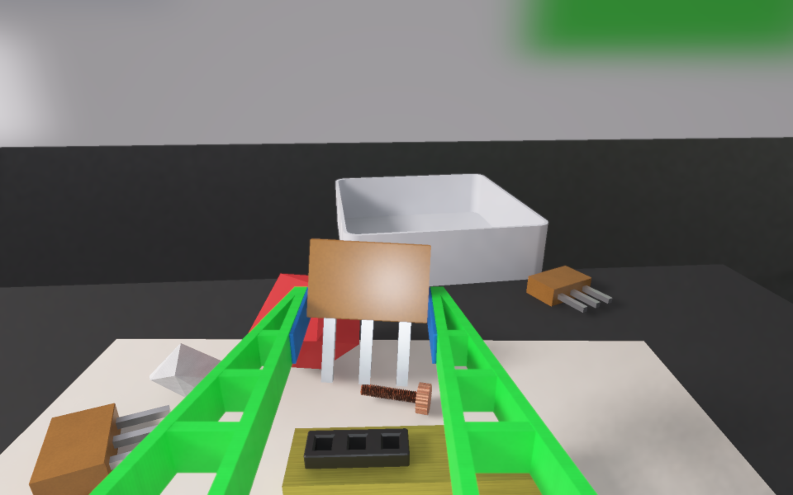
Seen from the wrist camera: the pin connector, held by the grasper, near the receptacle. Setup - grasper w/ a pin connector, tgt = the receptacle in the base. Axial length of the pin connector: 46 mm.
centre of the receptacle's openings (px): (357, 441)
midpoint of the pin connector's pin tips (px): (364, 382)
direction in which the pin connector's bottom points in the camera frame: [-0.05, 1.00, 0.03]
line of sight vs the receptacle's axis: 45.5 degrees
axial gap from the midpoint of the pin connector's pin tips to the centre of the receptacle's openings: 29.7 mm
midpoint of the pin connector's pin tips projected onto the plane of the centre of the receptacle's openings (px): (366, 452)
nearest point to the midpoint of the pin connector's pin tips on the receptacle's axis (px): (354, 373)

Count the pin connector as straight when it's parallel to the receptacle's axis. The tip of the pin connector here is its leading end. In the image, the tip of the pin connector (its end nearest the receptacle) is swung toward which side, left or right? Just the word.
left

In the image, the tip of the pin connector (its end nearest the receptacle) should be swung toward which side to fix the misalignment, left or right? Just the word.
right

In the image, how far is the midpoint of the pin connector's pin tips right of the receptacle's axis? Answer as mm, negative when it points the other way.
3.1

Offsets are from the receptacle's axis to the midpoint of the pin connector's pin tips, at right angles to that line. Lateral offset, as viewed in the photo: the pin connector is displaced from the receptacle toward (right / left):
Right

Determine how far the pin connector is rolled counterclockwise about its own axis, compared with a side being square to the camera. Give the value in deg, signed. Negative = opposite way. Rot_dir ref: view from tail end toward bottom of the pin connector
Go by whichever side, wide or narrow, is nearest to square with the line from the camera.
-2.4

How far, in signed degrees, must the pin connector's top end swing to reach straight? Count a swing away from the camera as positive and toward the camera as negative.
-20.7°

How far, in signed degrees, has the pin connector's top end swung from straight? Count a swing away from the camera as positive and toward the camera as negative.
+20.7°

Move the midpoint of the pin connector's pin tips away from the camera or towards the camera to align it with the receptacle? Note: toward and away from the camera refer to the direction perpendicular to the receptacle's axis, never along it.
away

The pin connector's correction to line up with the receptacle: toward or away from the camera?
Away
